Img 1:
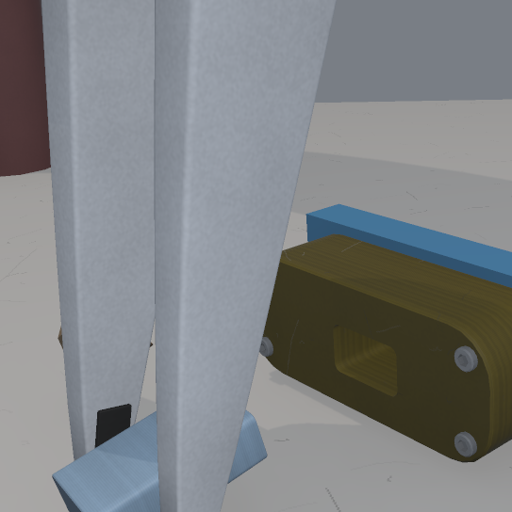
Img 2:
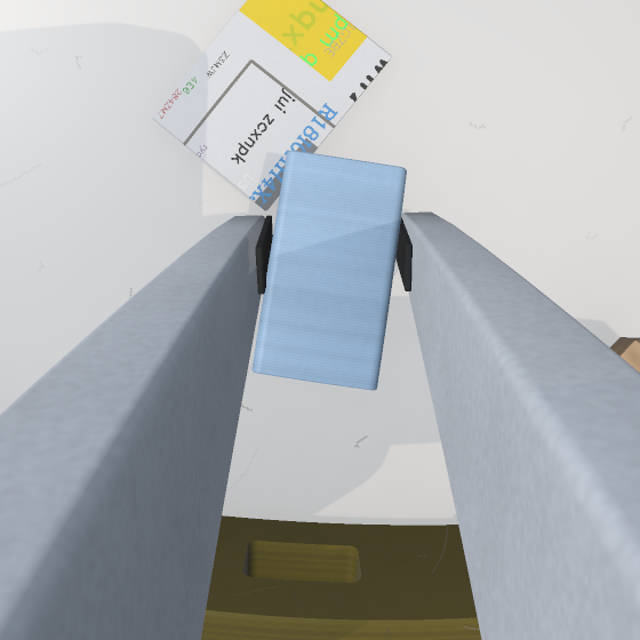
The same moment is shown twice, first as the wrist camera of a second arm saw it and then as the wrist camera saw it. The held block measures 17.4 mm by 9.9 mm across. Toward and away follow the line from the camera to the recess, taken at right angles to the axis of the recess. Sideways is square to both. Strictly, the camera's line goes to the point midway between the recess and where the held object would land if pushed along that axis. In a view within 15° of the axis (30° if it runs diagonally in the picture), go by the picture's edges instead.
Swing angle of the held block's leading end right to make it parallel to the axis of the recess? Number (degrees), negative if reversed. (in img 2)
5
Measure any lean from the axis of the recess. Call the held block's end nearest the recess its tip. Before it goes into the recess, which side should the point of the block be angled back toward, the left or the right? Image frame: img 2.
It should be angled back toward the right.
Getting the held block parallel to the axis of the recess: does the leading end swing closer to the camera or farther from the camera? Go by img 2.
Farther
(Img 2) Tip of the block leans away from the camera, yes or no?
No
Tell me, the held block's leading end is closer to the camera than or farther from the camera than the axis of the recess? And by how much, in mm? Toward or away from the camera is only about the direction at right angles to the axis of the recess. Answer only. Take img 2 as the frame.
0 mm
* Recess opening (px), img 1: (364, 359)
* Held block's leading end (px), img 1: (236, 417)
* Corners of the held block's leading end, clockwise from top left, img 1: (204, 377), (254, 415), (269, 459), (219, 419)
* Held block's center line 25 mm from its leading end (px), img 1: (113, 496)
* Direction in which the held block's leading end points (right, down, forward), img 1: [0.78, -0.44, 0.45]
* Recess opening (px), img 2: (302, 561)
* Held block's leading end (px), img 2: (314, 379)
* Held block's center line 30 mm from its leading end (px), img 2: (344, 175)
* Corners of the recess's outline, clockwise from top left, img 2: (248, 539), (358, 545), (361, 582), (241, 576)
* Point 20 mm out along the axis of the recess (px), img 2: (308, 452)
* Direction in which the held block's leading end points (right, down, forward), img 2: [-0.15, 0.97, -0.18]
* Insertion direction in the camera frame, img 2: [-0.06, 1.00, 0.06]
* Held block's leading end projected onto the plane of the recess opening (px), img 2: (303, 561)
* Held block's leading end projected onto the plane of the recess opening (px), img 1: (363, 359)
